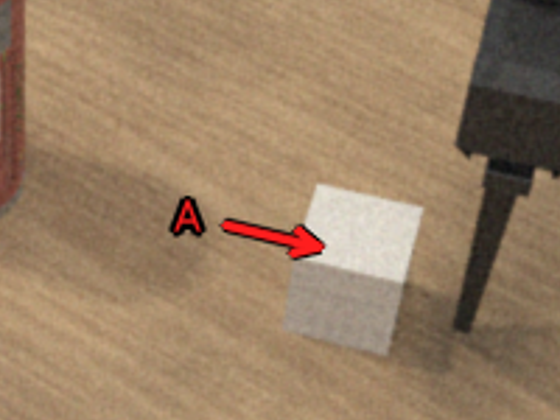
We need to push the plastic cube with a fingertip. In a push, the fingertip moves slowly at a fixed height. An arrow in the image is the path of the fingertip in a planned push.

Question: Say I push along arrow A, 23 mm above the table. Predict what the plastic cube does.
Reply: It slides along with almost no turn.
